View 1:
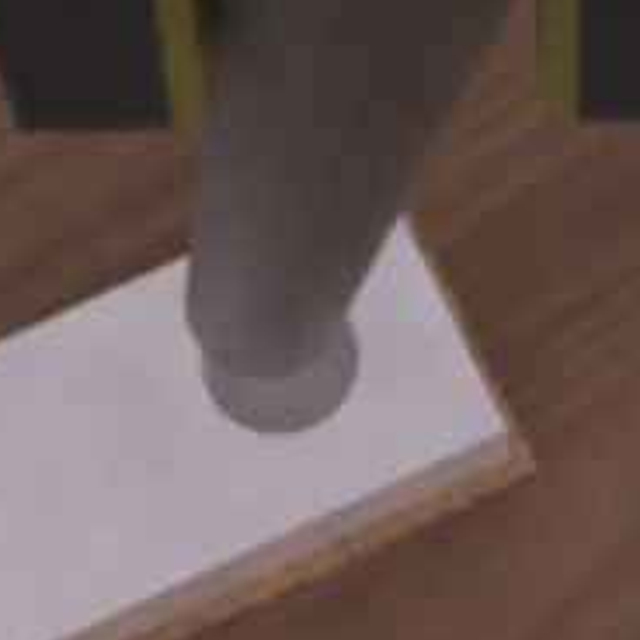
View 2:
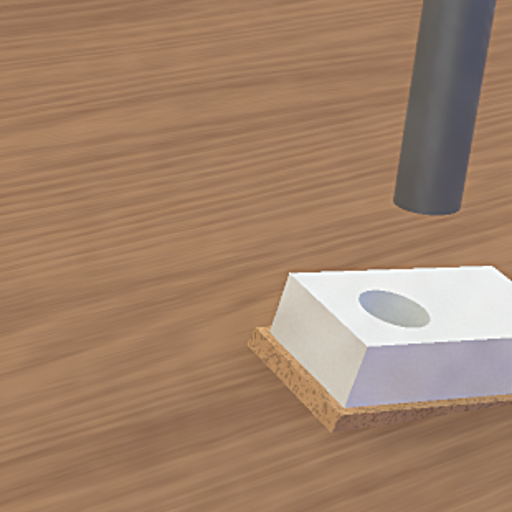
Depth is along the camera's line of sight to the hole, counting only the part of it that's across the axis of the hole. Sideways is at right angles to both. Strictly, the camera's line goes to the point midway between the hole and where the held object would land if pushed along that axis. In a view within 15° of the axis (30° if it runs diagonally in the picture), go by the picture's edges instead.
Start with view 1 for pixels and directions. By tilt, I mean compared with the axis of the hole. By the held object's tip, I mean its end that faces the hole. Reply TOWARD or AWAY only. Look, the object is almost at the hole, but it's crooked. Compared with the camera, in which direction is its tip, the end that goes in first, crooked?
AWAY

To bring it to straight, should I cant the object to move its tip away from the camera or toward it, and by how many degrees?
Tip toward the camera, 8.5°

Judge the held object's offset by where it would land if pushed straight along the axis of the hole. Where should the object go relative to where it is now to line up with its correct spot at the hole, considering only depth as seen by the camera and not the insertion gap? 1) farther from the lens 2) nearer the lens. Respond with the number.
1

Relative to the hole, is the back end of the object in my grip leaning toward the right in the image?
Yes

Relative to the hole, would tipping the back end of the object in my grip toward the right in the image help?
No

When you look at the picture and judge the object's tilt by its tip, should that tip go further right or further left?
The tip should go further right.
